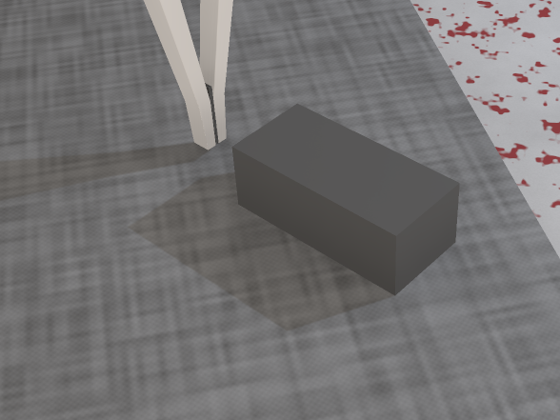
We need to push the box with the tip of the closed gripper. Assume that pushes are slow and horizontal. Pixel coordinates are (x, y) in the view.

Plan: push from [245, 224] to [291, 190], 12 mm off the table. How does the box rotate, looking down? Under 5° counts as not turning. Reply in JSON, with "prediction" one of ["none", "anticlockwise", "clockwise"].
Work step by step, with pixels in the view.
In the view, it goes mostly right.
The center of mass is at [343, 194]. Projected to the push's height, it's at [343, 202].
The push's line passes above the center of mass.
Pushing right, above the center of mass, turns it clockwise.
Answer: {"prediction": "clockwise"}
